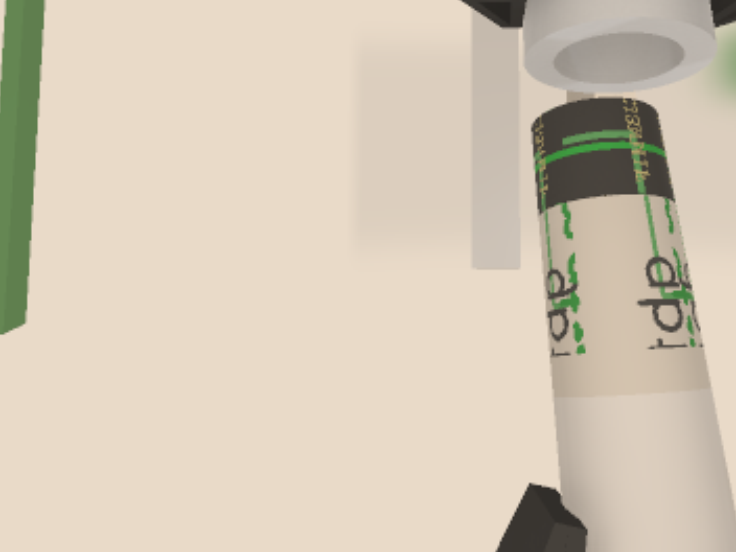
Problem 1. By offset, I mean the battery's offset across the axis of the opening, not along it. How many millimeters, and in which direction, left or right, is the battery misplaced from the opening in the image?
4.8 mm, left
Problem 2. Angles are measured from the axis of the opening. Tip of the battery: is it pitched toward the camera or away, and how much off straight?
Away, 5°
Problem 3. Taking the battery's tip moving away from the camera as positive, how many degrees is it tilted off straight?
5°
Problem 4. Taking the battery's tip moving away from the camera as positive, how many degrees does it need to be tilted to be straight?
-5°
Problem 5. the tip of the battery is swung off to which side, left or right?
left
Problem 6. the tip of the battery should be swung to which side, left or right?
right
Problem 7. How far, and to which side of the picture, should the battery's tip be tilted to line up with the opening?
4° to the right
